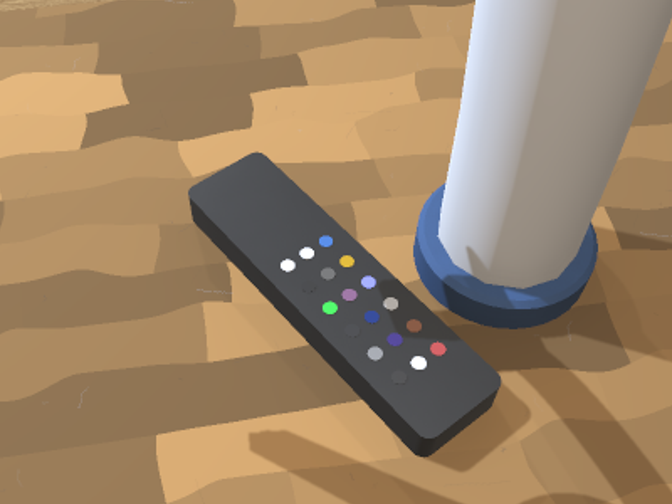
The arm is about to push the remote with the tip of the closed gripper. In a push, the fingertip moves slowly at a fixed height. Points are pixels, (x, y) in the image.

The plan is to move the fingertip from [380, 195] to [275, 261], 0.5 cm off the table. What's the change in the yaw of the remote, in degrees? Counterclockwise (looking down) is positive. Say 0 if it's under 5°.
23
